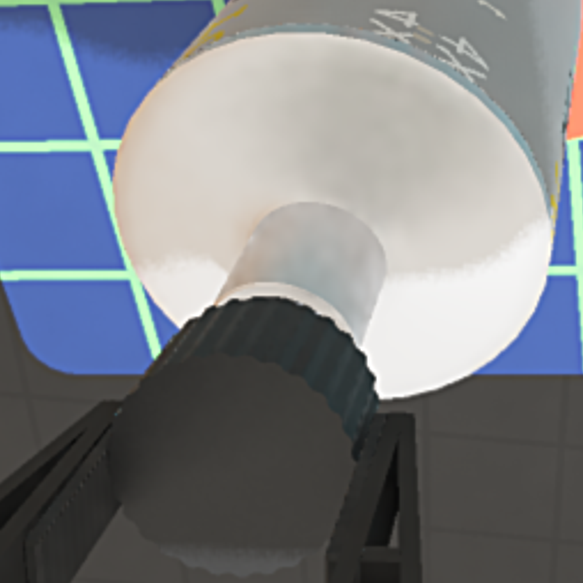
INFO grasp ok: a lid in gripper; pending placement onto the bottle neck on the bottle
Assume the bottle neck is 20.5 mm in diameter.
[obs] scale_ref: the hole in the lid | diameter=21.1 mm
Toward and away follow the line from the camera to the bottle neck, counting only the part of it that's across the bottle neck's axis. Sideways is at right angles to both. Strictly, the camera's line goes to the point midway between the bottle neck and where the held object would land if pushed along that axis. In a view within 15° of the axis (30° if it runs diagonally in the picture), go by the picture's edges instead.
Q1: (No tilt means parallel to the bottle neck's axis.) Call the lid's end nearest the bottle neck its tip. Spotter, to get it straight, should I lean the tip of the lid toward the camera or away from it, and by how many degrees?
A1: Toward the camera, 13°

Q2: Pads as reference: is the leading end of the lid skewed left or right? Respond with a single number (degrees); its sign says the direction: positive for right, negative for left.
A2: 0

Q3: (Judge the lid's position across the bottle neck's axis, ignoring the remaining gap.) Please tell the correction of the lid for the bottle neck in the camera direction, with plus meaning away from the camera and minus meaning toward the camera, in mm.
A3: +9.6 mm

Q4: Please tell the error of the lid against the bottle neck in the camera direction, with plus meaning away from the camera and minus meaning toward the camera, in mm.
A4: -9.6 mm
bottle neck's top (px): [279, 346]
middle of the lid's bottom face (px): [267, 400]
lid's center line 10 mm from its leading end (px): [239, 453]
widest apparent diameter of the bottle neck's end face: 150 px
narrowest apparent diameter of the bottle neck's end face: 111 px
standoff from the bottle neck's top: 17.7 mm
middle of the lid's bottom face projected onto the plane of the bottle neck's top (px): [311, 298]
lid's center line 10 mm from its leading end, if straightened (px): [236, 470]
